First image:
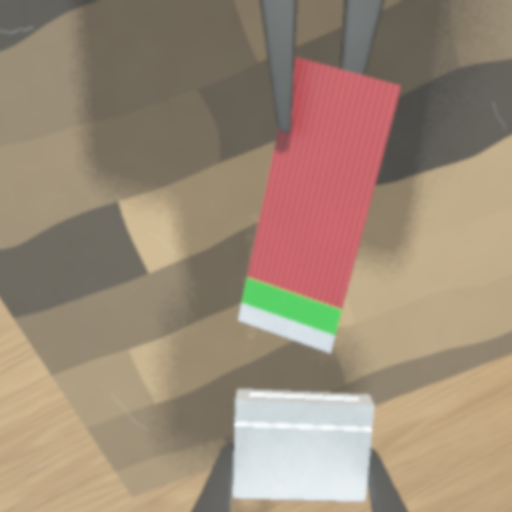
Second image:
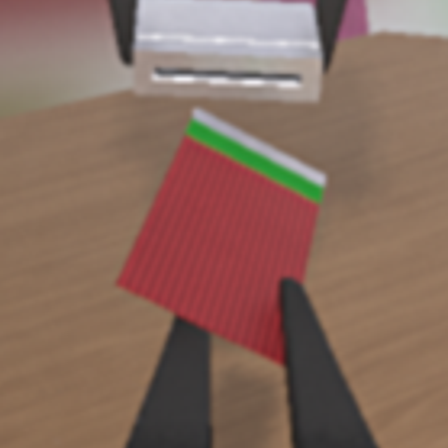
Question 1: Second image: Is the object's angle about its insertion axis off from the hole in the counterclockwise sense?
No.

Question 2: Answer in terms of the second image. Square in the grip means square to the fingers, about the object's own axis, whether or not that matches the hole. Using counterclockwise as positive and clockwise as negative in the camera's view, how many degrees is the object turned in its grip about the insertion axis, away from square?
-24°

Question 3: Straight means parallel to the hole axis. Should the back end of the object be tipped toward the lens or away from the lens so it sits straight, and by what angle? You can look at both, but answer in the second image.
Away from the lens, 5°

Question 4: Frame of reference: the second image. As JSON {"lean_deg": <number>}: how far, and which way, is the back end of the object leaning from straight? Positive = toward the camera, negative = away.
{"lean_deg": 5}

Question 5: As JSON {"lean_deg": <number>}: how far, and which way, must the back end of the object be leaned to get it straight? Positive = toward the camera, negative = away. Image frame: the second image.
{"lean_deg": -5}

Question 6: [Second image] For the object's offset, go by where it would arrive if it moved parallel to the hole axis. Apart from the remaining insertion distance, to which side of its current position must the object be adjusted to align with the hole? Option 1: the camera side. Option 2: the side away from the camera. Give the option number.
1

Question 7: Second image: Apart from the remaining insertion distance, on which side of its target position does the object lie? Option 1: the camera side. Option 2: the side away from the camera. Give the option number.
2

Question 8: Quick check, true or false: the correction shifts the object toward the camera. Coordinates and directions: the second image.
True

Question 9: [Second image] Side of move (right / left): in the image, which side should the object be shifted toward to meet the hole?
Left

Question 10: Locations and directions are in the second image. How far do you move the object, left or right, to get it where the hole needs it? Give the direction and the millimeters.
4.6 mm left

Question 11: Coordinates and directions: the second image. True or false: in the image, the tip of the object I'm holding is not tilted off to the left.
True

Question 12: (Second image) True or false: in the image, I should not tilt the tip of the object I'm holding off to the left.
False
